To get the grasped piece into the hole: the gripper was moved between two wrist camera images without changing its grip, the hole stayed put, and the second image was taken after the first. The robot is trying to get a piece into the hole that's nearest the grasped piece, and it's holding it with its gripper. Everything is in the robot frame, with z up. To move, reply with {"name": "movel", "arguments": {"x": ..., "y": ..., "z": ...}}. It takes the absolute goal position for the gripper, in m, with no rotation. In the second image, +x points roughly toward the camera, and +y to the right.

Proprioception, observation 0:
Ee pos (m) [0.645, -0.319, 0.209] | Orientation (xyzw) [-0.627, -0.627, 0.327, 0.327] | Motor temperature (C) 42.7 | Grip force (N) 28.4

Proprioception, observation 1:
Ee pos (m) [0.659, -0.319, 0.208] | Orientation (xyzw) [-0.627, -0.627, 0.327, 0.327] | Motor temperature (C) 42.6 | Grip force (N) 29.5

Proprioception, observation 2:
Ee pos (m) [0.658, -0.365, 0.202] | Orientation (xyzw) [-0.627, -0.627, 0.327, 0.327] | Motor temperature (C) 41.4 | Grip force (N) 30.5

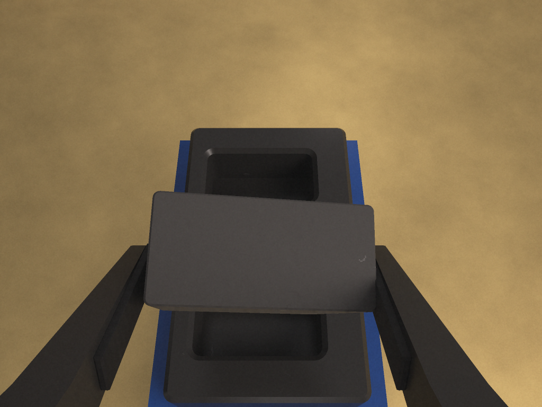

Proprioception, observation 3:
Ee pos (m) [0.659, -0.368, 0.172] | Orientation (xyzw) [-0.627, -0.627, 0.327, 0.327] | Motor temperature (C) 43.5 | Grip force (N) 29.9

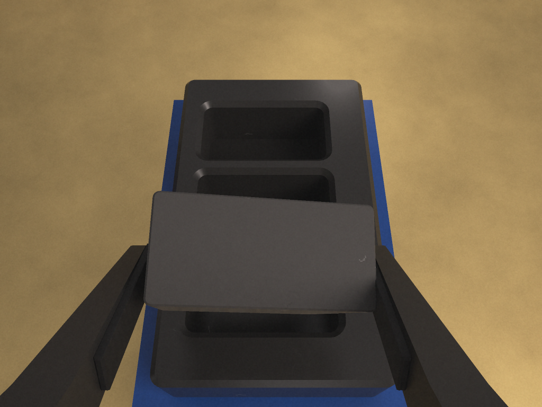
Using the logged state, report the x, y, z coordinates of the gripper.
[0.659, -0.368, 0.172]
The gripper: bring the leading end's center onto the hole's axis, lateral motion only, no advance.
{"name": "movel", "arguments": {"x": 0.658, "y": -0.362, "z": 0.172}}
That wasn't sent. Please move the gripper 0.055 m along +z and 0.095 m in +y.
{"name": "movel", "arguments": {"x": 0.659, "y": -0.273, "z": 0.227}}
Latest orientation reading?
[-0.627, -0.627, 0.327, 0.327]
